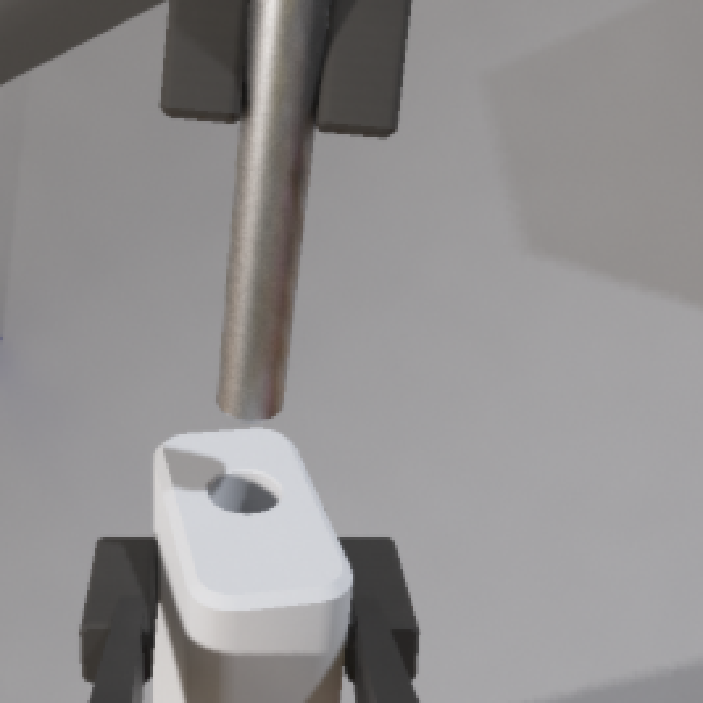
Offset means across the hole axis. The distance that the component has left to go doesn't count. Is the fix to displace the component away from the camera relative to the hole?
No
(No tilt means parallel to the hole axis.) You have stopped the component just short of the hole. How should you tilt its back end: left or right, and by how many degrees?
Left, 3°
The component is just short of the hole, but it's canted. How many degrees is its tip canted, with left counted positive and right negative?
+3°
